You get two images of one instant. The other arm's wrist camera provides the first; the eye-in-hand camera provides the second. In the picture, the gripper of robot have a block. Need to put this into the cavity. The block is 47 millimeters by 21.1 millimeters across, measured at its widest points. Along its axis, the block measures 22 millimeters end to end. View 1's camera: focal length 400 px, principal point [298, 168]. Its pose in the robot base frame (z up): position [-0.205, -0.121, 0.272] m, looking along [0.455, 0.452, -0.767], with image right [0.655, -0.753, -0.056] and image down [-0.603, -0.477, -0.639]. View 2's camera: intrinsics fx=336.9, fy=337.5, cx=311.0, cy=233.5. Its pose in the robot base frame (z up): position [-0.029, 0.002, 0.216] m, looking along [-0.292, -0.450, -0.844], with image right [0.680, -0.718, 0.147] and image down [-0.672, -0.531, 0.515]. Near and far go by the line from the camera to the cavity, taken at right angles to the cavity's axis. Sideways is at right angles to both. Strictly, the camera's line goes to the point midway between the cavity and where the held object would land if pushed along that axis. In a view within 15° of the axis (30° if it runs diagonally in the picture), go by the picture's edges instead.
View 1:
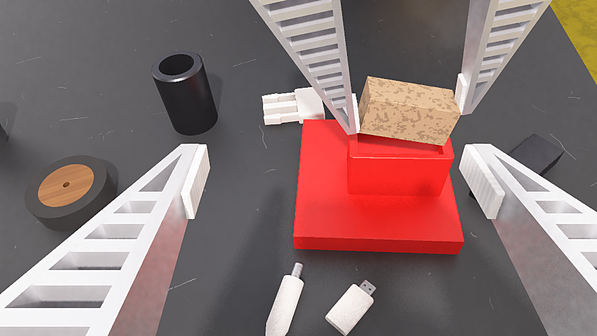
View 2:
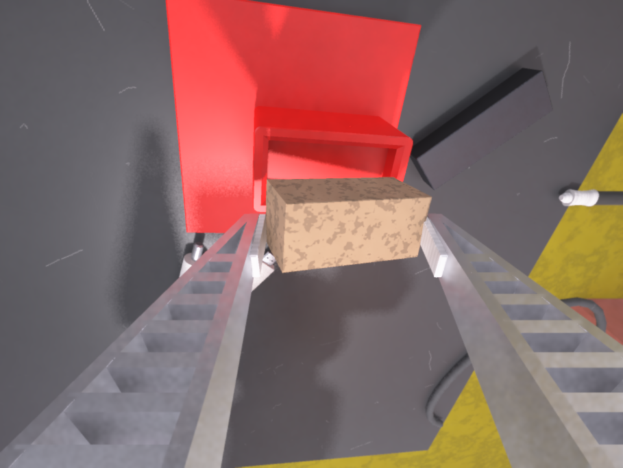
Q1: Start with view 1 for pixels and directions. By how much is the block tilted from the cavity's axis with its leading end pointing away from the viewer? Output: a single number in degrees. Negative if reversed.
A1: -8
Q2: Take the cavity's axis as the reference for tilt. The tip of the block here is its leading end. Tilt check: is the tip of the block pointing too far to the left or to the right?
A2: left
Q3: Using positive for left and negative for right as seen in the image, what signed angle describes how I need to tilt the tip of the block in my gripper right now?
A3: -10°
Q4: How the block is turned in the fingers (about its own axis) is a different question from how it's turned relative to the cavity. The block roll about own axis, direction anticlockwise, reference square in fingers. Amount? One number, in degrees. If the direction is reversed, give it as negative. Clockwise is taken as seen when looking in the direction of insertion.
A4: -5
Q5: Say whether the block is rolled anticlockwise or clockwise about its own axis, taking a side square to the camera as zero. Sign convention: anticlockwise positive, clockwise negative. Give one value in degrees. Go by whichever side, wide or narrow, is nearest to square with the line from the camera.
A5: 20
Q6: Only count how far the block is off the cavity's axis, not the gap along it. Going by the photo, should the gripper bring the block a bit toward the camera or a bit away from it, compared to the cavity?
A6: A bit away from the camera, 6.5 mm.
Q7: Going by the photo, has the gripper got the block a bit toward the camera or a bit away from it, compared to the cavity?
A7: A bit toward the camera, 6.5 mm.
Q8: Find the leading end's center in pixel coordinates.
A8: [399, 127]
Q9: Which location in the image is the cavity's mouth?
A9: [399, 137]
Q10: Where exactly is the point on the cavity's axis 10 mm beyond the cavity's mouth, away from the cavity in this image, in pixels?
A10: [401, 125]
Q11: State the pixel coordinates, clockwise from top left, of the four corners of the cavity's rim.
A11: [357, 123], [438, 123], [444, 152], [358, 151]
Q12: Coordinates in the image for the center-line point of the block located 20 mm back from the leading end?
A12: [411, 97]
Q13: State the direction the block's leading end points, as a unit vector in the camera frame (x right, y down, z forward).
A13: [-0.14, 0.70, 0.70]
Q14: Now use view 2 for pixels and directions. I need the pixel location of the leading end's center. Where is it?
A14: [330, 207]
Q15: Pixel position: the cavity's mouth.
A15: [331, 176]
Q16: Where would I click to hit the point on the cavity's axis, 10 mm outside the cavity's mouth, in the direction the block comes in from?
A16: [337, 186]
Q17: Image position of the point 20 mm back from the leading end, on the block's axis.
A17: [356, 230]
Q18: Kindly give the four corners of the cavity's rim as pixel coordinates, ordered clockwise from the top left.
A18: [268, 141], [398, 150], [385, 205], [266, 201]
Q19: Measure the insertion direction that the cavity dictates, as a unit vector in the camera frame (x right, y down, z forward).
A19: [-0.15, -0.52, 0.84]
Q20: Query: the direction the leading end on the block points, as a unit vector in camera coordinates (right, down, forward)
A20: [-0.34, -0.42, 0.84]
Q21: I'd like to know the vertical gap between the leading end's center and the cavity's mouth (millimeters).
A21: 14.2 mm
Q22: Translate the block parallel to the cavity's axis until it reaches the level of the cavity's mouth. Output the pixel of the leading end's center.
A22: [323, 190]
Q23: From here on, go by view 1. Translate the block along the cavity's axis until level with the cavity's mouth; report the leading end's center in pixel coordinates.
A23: [396, 144]
